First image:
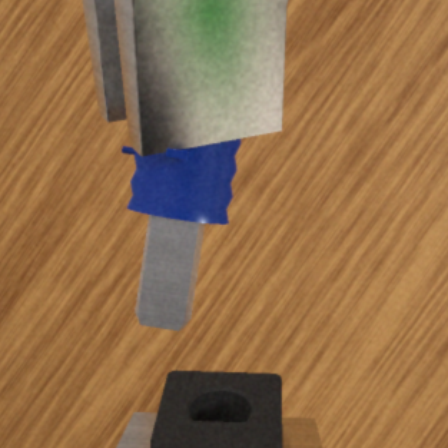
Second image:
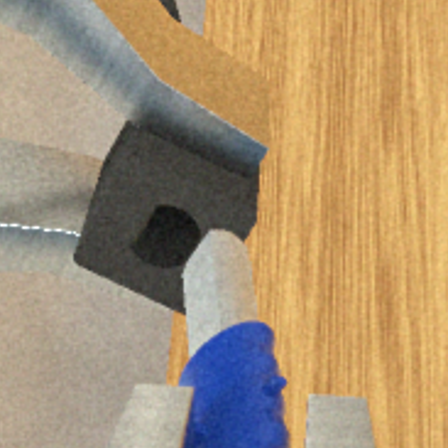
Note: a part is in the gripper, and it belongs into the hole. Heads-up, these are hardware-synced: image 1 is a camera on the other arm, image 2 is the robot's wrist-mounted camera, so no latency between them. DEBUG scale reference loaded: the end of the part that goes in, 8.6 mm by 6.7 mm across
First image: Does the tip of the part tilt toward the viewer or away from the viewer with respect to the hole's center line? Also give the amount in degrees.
Toward, 13 deg
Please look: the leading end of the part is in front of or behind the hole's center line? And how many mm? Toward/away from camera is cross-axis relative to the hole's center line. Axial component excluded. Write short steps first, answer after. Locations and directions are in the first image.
The first image: tip at [161, 324], hole at [220, 407]
The second image: tip at [213, 250], hole at [164, 238]
Let g be the gap along the axis, d the offset away from the first image's camera, and s the offset to the right in the first image
s ≈ -8.8 mm
In the first image it looks 12.2 mm out along the axis: 0.8 g + 0.6 d + 0.03 s = 12.2
In the second image it looks 6.0 mm across the axis (right is positive): 0.98 d - 0.18 s = 6.0
Solving: g = 12.2 mm, d = 4.5 mm
Final answer: Behind, 4.5 mm
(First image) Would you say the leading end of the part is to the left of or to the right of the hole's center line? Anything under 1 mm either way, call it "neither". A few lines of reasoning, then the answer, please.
Tip at [161, 324], hole at [220, 407]
Gap along the axis ≈ 12.2 mm
Pushed straight in, it lands at [163, 392]
Its miss has a component of 56.4 px to the left
Scale that way ≈ 6.42 px/mm
Offset = 56.4 / 6.42 = 8.8 mm
Final answer: Left
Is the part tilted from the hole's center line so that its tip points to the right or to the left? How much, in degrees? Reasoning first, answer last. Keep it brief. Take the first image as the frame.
Tip at [161, 324]
20 mm back along its center line: [180, 196]
If it were straight, that would be at [157, 201]
The difference has a component of 22.3 px to the right
At about 6.84 px/mm, that's 22.3 / 6.84 = 3.3 mm
Its back end leans asin(3.3 / 20) = 9° that way, so its tip points to the left
Final answer: Left, 9 deg
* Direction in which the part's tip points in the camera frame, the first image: [-0.15, 0.98, 0.09]
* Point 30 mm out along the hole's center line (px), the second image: [134, 393]
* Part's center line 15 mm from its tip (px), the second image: [224, 351]
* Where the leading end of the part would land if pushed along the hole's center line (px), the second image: [219, 196]
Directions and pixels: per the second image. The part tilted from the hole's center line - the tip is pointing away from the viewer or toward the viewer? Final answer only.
Toward
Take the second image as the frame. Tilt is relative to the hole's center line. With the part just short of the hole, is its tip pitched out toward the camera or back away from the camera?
Out toward the camera
